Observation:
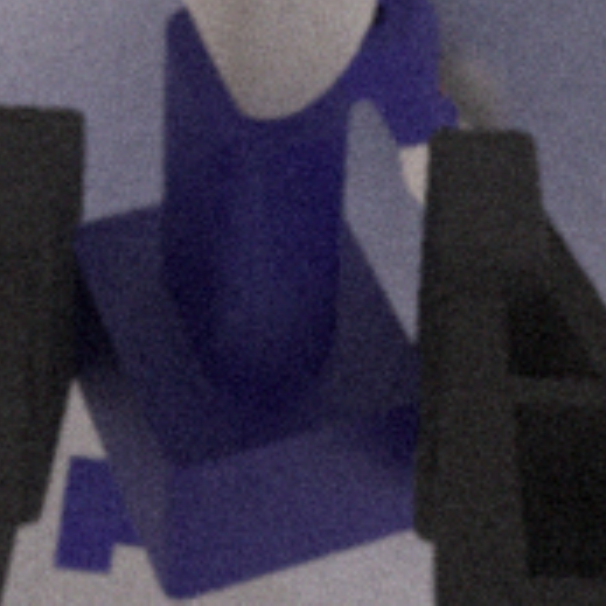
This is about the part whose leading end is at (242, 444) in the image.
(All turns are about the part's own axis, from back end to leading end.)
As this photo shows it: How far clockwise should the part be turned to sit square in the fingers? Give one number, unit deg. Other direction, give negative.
24
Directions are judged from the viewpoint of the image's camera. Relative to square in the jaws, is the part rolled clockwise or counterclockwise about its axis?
counterclockwise
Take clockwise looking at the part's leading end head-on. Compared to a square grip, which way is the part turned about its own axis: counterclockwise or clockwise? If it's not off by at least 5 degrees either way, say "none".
clockwise
